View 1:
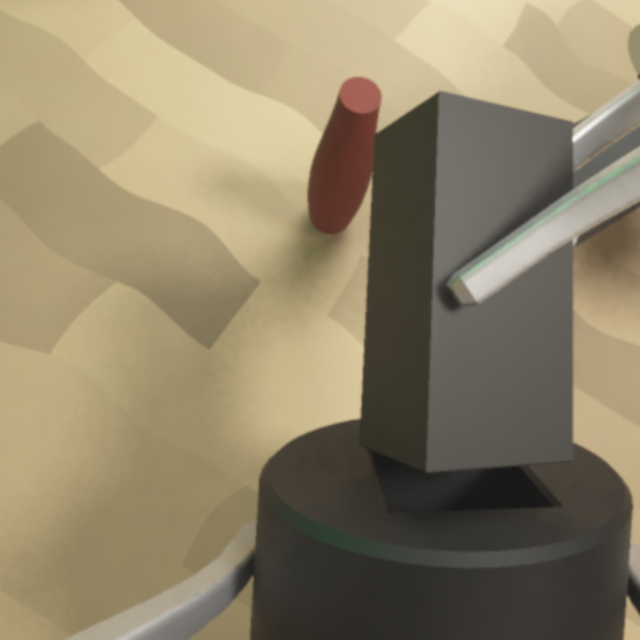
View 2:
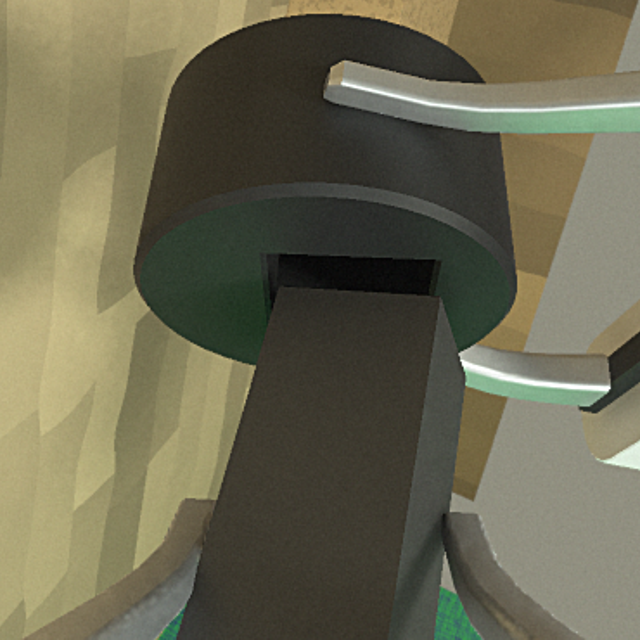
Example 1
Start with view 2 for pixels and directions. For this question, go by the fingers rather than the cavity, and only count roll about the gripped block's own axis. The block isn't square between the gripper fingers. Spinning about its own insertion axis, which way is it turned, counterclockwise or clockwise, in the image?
counterclockwise

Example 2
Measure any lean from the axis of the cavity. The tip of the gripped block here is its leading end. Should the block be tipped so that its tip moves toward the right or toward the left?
Its tip should move toward the left.

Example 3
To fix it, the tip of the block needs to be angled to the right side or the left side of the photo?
It needs to be angled to the left side.

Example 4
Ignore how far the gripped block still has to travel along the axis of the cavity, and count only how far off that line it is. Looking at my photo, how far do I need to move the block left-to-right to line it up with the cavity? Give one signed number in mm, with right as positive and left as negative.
-6 mm

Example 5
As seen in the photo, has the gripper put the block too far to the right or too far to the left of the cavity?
It has put it too far to the right.

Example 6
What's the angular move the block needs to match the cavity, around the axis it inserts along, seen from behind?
16 degrees clockwise

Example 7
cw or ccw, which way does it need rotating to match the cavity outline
cw

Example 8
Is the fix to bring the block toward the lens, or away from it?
Toward the lens, 1 mm.

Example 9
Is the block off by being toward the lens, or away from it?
Away from the lens, 1 mm.

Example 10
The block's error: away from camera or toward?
Away from the camera.
